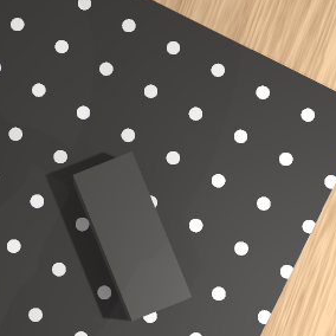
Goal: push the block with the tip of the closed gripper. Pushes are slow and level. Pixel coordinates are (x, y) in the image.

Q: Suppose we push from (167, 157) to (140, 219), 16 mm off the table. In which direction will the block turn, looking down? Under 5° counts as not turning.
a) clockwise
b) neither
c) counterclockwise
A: c
